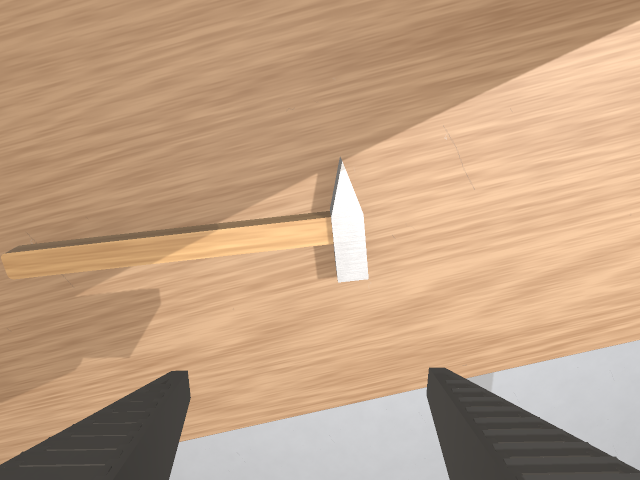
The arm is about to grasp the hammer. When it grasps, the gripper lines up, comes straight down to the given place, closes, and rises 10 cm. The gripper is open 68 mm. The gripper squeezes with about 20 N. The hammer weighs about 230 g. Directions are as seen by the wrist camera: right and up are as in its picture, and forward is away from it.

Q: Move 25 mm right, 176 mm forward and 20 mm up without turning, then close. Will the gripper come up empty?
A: No
